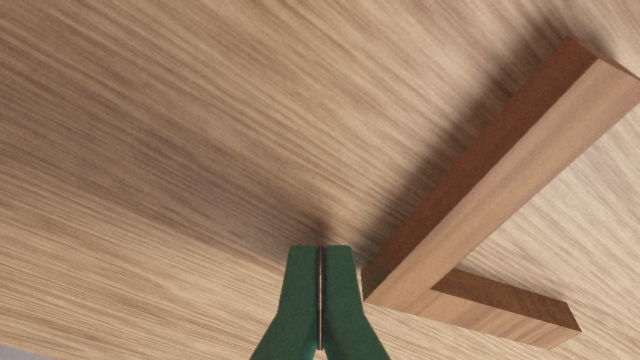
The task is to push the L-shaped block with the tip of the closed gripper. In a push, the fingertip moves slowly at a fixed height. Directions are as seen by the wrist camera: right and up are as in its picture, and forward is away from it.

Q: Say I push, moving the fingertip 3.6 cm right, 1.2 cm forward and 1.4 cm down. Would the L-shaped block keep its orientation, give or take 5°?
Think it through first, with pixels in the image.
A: The push goes from (320, 268) to (423, 301).
In the image, it goes mostly right.
The center of mass is at (477, 255).
The push's line passes below the center of mass.
Pushing right, below the center of mass, turns it counterclockwise.
Answer: No.

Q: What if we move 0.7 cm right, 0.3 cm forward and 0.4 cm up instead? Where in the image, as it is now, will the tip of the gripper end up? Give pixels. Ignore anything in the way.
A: (341, 254)

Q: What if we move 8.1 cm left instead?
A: (65, 268)
